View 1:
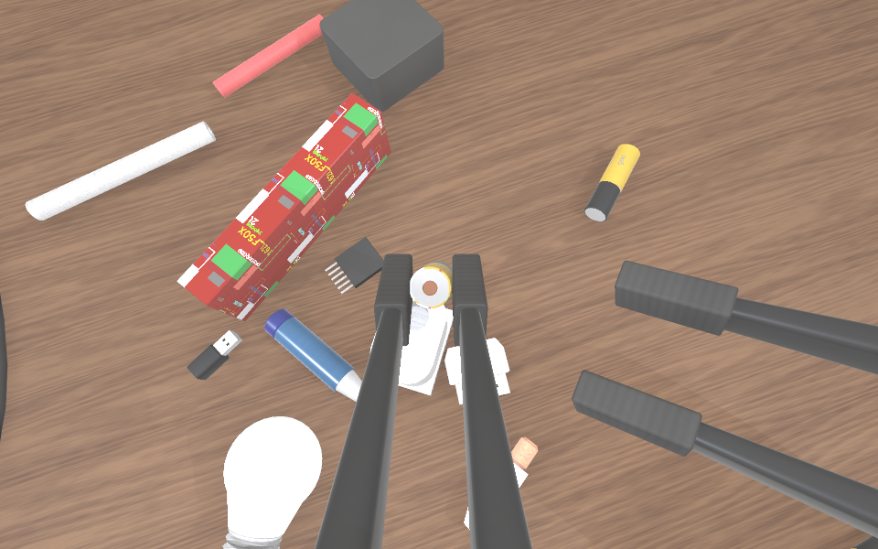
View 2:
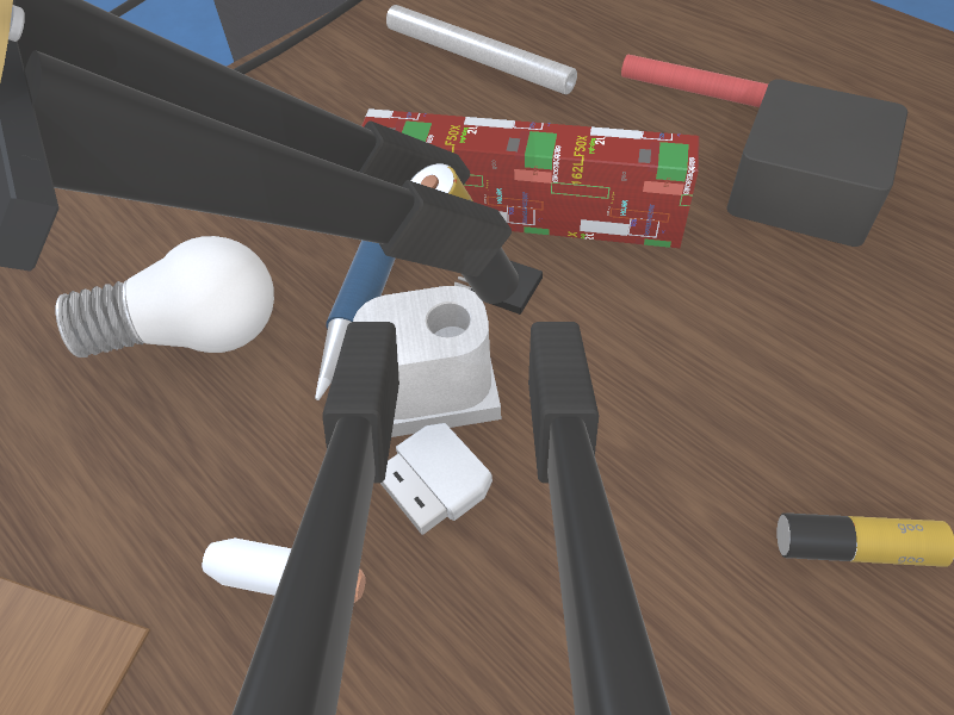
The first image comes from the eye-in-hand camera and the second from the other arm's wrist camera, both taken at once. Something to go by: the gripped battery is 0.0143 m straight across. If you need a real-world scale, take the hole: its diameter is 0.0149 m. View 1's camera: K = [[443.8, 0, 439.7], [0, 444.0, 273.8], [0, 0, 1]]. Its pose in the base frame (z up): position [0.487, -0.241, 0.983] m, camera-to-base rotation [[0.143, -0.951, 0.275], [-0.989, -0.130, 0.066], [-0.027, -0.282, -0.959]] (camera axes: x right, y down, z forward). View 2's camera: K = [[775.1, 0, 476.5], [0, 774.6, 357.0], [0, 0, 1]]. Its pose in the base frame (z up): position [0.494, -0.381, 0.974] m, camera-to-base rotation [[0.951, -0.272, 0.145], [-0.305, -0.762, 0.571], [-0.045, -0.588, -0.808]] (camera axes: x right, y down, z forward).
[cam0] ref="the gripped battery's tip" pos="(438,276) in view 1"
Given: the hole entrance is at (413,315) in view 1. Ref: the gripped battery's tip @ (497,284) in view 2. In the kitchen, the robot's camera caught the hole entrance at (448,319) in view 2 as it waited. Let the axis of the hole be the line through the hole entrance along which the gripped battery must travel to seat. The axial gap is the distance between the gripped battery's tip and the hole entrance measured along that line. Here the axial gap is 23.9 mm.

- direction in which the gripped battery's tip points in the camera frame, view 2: [0.37, 0.44, 0.82]
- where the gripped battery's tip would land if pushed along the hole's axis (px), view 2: (499,331)
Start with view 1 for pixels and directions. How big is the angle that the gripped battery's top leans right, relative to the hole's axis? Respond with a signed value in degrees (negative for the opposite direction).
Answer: -1.5
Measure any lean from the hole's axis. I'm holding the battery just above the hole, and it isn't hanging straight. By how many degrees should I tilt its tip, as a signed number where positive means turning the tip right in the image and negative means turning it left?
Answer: -1.5°
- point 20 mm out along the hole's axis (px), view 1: (409,306)
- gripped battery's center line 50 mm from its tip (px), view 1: (430,287)
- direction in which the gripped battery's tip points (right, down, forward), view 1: [0.05, -0.07, 1.00]
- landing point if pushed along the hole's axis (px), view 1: (439,289)
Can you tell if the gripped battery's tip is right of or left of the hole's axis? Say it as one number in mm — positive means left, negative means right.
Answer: -12.9
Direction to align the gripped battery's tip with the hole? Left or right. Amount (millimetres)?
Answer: left, 12.9 mm
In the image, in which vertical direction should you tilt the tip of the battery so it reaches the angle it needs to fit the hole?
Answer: Down
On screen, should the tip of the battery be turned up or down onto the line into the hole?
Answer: down
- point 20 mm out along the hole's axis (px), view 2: (443,280)
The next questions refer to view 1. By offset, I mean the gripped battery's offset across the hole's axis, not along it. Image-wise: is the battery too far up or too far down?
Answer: Too far up
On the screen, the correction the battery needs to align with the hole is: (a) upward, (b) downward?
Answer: (b) downward
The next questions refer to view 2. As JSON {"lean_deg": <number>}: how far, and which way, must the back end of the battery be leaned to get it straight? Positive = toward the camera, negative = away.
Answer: {"lean_deg": -6.6}
